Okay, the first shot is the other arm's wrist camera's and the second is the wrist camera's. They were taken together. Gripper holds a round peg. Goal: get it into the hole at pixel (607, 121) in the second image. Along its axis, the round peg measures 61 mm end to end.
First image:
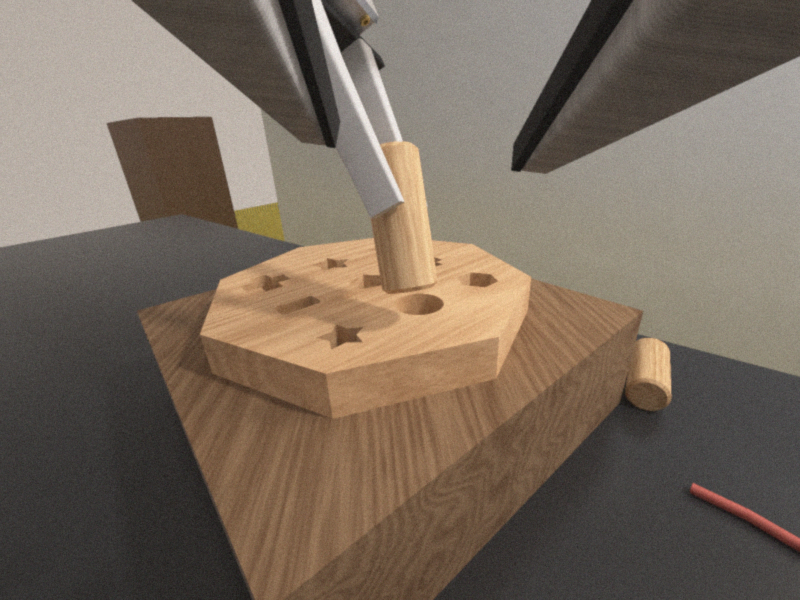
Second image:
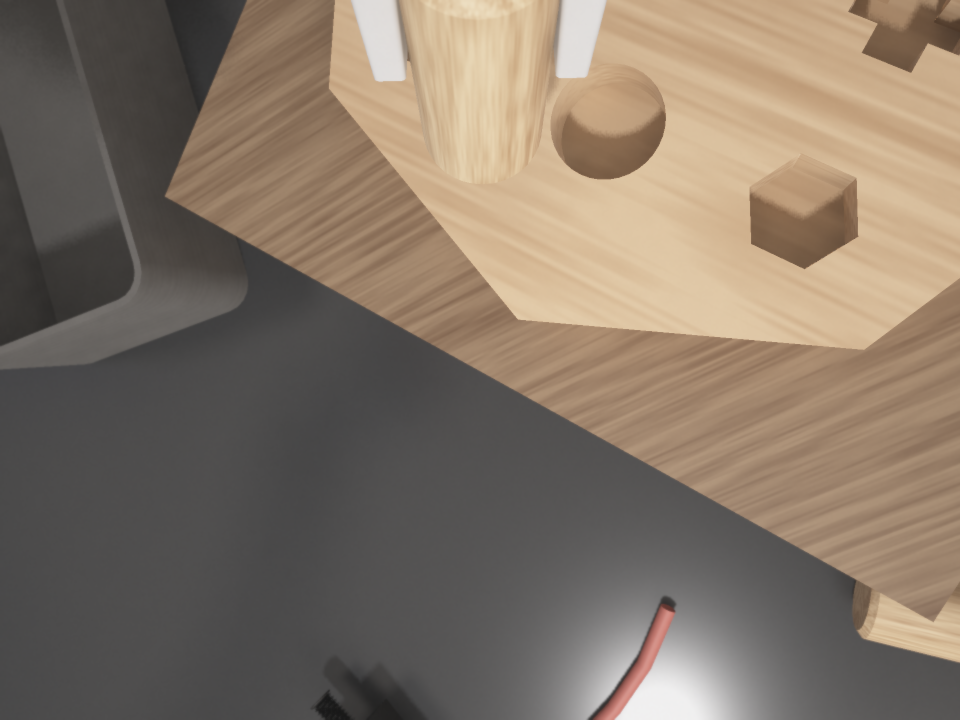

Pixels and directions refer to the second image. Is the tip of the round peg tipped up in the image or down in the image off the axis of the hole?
Down
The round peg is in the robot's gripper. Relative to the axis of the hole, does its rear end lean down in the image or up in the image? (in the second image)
Up
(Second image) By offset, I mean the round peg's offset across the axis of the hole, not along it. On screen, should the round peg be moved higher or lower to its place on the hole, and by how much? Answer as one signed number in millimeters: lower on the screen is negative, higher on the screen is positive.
+5.4 mm
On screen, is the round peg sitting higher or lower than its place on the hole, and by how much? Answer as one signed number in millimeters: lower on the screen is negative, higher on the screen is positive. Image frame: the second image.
-5.4 mm
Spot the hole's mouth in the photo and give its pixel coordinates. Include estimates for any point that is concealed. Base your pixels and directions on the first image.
[418, 303]
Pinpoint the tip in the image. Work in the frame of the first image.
[410, 289]
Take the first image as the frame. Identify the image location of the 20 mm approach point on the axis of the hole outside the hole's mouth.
[417, 268]
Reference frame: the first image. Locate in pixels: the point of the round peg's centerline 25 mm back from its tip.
[401, 234]
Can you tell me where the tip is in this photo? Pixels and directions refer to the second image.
[482, 132]
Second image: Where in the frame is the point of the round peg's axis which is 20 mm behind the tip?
[481, 84]
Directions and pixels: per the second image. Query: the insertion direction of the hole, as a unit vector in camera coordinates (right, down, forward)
[0.26, -0.04, 0.96]
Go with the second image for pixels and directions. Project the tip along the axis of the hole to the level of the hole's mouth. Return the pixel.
[503, 151]
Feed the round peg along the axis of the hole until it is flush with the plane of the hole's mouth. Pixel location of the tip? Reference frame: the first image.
[411, 326]
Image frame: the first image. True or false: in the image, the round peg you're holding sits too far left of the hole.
True
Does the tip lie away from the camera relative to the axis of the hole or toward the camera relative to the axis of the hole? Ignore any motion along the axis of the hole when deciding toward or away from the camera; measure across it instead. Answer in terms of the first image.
Toward
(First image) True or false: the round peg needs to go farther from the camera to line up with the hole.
True
